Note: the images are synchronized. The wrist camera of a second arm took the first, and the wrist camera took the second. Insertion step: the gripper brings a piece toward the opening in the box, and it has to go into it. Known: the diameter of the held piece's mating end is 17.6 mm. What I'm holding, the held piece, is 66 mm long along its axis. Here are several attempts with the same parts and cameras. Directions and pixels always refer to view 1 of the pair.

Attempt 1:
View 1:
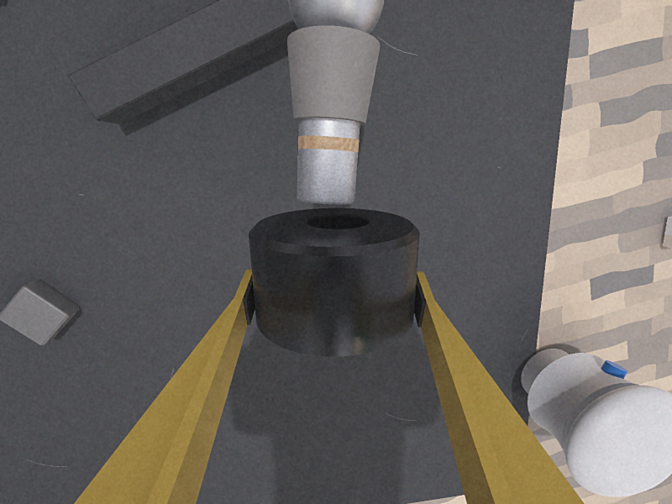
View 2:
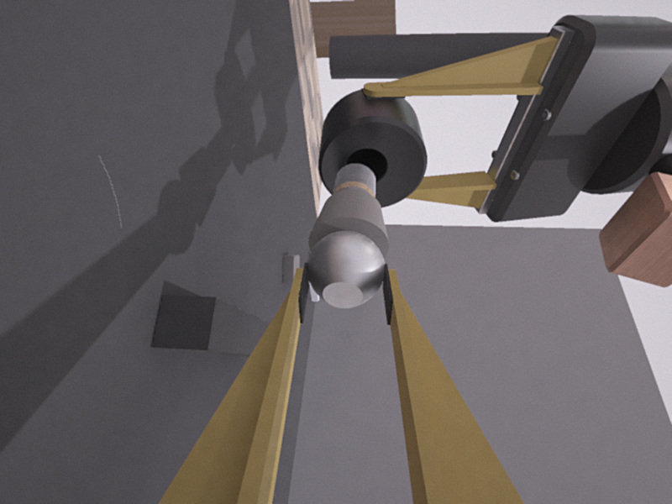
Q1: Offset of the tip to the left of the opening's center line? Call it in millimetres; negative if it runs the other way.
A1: 3.7

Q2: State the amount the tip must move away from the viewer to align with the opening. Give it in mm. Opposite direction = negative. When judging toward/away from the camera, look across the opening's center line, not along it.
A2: -4.5
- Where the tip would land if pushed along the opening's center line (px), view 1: [325, 217]

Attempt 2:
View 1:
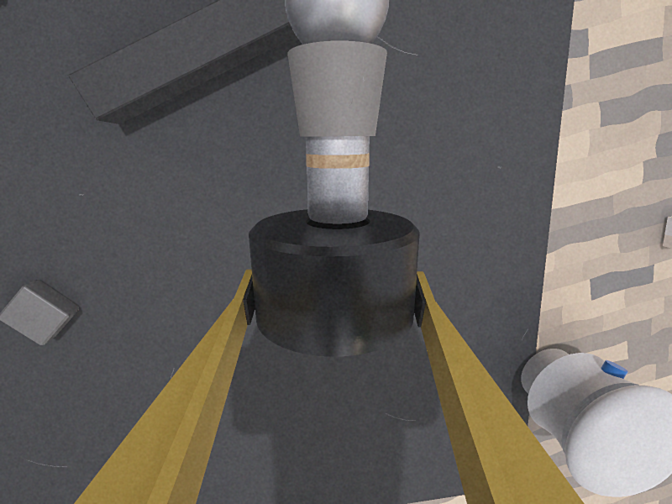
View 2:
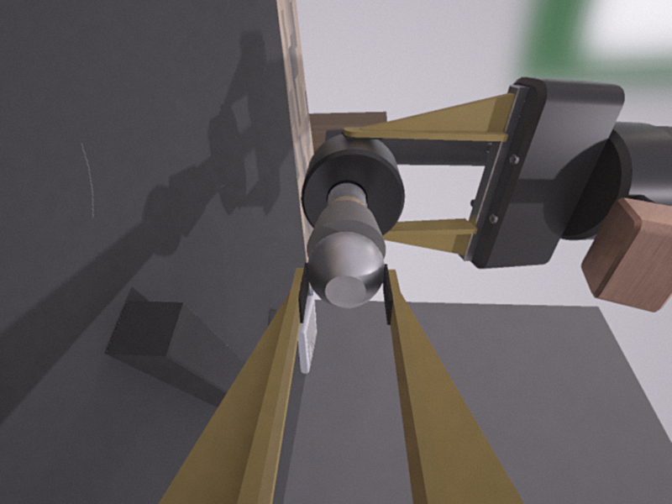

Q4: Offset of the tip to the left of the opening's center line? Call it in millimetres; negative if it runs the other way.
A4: 0.0

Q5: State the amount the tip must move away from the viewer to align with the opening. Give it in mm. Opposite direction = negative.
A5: 0.0
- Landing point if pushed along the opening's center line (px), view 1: [337, 221]

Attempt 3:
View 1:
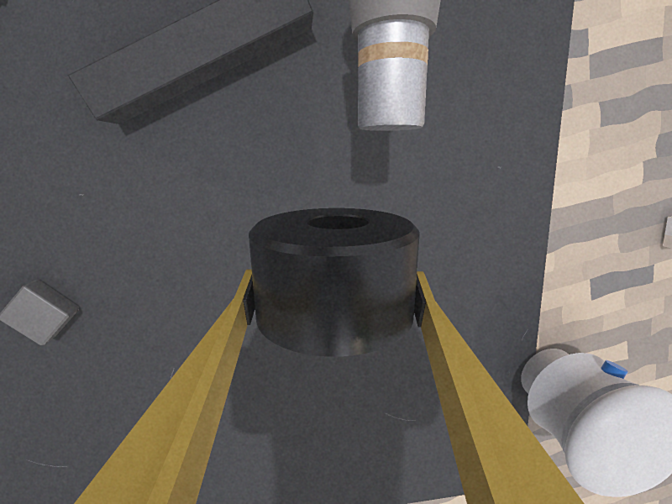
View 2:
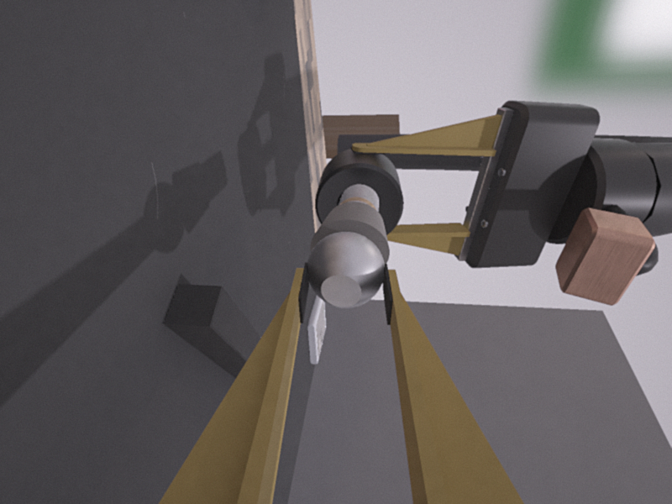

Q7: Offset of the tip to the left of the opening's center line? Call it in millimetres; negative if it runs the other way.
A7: -14.4

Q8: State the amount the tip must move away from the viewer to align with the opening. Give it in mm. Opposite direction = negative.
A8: 0.9
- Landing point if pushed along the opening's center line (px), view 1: [386, 222]

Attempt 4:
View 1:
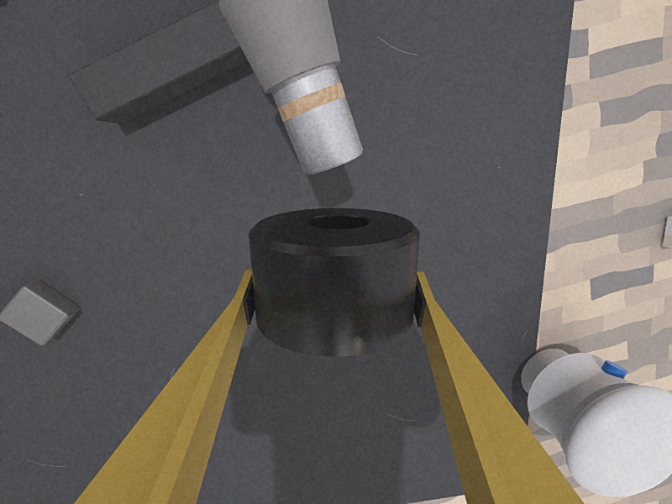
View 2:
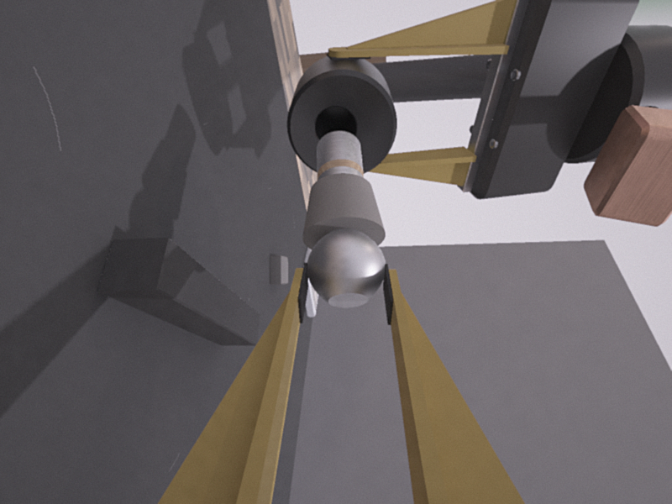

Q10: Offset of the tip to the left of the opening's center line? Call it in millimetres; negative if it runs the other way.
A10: 1.1

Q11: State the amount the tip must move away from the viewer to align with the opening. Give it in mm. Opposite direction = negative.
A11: 1.4
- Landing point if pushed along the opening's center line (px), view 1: [334, 222]

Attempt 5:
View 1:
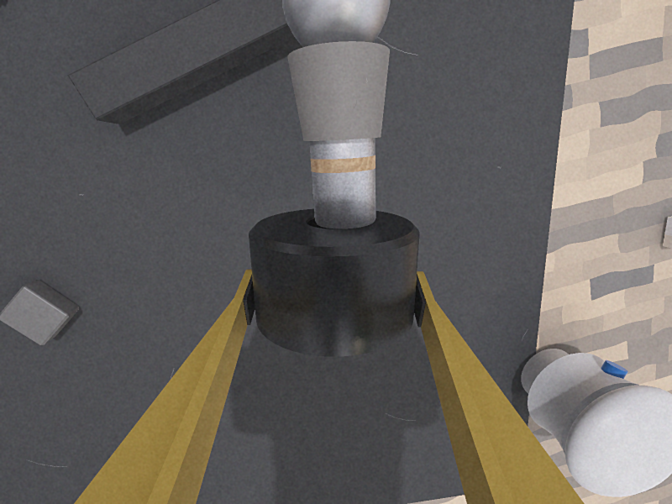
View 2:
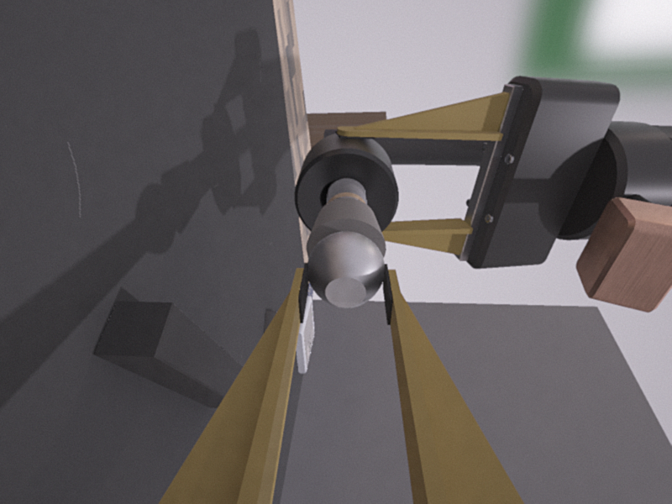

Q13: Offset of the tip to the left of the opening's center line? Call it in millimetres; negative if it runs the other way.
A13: -2.2

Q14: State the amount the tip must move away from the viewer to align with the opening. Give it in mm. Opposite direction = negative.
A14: 2.6
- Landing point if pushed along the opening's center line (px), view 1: [345, 223]

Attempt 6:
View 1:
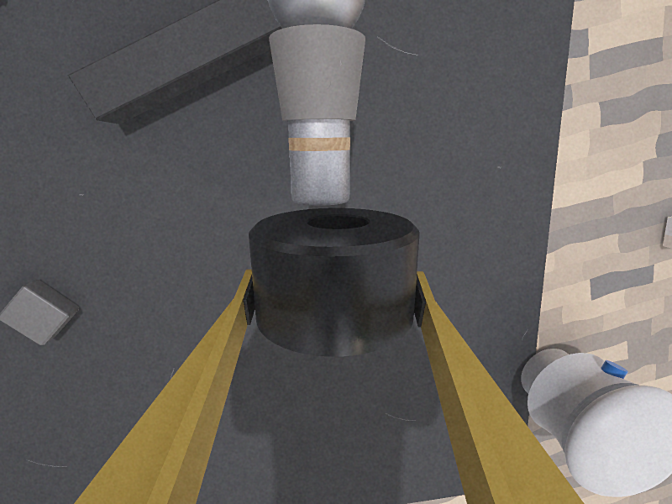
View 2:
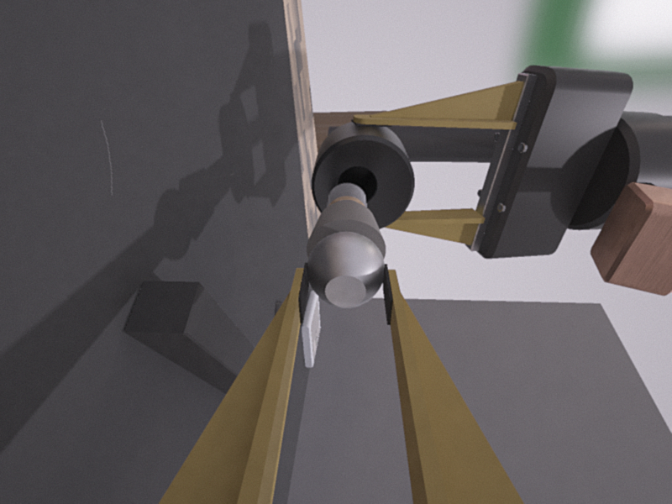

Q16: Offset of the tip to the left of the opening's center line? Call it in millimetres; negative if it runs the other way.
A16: 5.1

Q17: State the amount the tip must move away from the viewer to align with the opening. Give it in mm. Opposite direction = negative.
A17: -4.3
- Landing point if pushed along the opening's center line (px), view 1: [321, 217]
